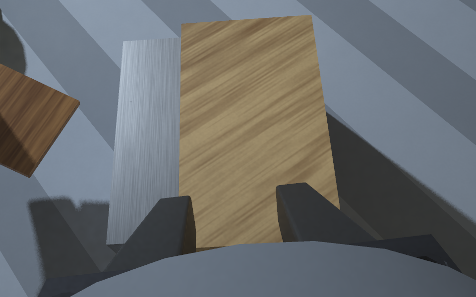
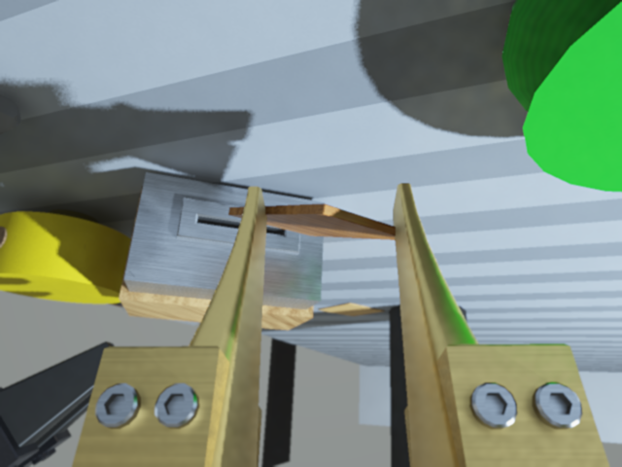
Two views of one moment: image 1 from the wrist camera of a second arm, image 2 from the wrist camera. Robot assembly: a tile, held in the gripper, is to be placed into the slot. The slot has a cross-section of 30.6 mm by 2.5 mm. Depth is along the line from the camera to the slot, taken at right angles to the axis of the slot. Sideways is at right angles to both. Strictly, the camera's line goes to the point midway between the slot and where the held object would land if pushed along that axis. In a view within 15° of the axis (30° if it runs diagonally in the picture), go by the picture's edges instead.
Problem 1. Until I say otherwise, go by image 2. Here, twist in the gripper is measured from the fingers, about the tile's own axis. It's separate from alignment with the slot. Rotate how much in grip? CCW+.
+14°

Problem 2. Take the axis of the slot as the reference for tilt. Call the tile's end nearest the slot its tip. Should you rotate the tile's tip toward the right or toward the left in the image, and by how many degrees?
Toward the right, 28°

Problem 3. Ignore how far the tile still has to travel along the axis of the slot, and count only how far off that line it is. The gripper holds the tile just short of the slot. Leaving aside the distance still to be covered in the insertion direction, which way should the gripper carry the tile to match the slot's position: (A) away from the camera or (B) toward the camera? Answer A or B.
A

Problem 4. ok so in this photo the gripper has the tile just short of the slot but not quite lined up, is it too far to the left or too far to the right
too far to the right

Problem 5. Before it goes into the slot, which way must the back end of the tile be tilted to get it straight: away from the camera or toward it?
The back end must be tilted 7° away from the camera.

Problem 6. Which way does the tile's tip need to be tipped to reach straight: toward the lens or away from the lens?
Toward the lens, by 7°.

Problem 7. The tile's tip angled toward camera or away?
away
